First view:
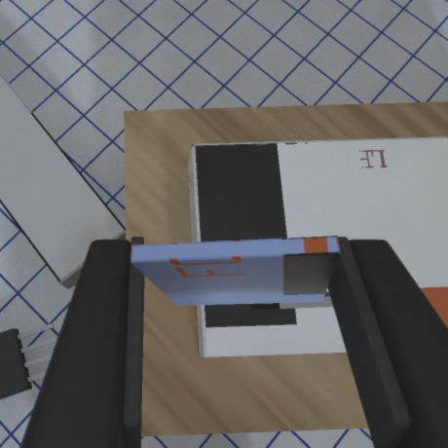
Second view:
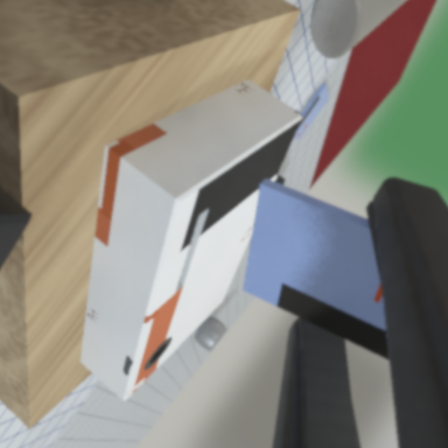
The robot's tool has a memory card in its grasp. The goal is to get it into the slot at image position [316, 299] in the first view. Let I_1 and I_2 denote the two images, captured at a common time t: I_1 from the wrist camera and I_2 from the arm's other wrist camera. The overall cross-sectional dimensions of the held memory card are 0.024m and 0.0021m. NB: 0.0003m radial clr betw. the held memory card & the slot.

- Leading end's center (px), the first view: [247, 297]
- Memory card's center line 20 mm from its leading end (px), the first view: [238, 271]
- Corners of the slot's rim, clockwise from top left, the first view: [249, 294], [381, 289], [384, 305], [250, 309]
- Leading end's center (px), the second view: [253, 238]
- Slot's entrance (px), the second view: [190, 254]
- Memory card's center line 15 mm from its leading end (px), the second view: [333, 273]
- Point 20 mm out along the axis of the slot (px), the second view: [271, 316]
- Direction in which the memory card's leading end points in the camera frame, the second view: [-0.90, -0.36, 0.27]
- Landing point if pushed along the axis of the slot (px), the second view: [206, 203]
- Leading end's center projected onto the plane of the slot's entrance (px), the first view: [238, 302]

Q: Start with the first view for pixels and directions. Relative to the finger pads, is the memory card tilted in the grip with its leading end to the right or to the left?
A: Right

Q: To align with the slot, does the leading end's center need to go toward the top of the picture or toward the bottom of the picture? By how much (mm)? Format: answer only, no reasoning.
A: Up, 0.5 mm

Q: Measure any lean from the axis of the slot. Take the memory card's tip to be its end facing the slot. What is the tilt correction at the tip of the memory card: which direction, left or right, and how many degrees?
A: Left, 12°

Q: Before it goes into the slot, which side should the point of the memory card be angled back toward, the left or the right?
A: It should be angled back toward the left.

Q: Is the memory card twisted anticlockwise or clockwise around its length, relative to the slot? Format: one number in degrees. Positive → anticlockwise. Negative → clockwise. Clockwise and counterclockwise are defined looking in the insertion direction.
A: -2

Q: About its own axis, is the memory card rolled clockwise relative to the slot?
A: Yes

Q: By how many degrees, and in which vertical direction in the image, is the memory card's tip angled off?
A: 5° down

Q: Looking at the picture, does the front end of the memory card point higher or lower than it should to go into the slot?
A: lower

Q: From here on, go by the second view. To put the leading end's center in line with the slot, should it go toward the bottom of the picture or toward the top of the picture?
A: Down

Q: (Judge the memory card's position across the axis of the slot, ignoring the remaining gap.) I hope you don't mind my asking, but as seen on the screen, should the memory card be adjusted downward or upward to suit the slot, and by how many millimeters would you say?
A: Downward, 9.2 mm
